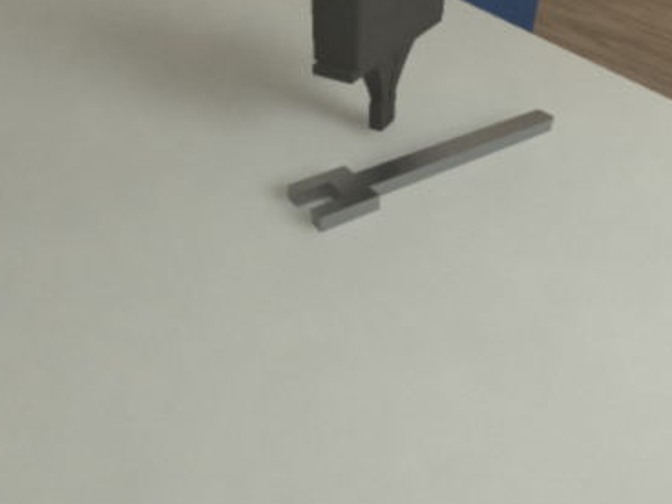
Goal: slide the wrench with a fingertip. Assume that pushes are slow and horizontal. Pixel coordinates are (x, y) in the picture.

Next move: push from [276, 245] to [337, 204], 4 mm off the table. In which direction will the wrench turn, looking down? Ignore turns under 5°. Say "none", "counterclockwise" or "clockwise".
none
